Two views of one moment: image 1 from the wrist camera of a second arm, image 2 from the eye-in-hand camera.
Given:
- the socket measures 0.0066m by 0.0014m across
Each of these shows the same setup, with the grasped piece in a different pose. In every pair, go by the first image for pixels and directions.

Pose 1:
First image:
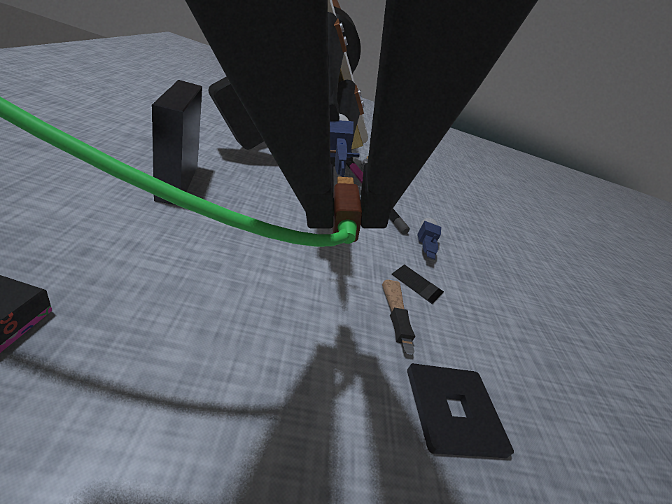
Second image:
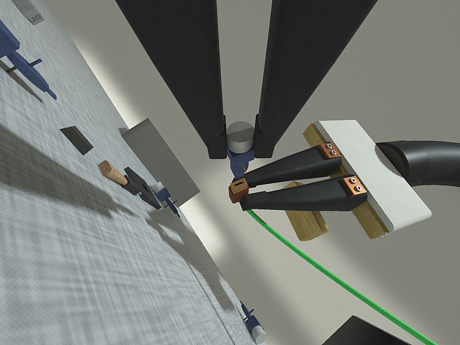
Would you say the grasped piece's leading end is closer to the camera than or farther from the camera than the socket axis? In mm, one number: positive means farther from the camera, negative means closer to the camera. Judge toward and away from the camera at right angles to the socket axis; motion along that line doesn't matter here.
0.0
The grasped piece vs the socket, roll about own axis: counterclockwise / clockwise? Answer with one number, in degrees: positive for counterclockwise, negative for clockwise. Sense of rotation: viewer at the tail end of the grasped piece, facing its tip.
0
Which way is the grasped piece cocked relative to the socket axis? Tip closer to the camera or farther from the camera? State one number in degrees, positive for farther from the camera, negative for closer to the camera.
0
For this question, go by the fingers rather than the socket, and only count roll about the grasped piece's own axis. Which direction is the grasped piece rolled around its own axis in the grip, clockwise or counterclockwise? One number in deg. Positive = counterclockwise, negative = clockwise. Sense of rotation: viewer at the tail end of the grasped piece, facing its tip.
23
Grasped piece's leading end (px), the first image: [342, 174]
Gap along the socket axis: 11.2 mm

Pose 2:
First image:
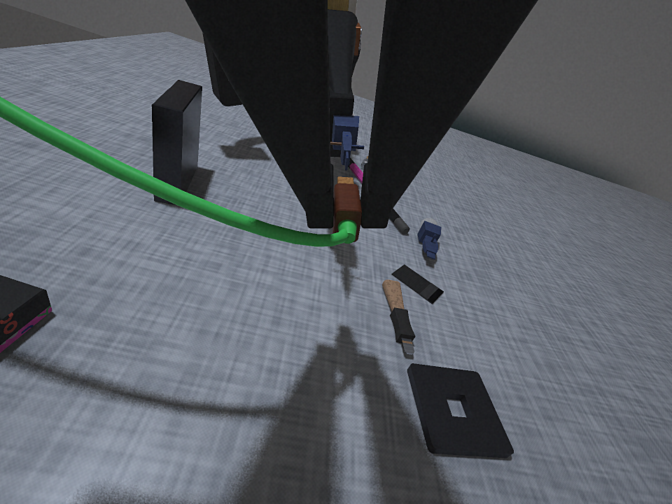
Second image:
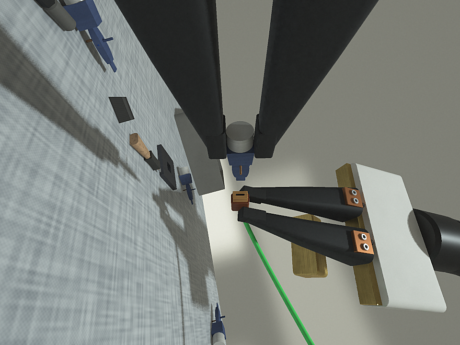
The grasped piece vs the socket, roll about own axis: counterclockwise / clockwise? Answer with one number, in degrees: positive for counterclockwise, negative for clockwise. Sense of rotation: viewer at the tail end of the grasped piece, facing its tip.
0
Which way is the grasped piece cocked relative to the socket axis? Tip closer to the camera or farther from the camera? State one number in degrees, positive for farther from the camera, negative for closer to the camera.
-2
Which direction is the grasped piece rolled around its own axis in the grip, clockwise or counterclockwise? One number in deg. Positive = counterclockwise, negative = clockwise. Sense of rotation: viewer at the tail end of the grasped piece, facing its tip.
0
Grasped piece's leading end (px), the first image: [346, 164]
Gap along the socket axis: 19.9 mm
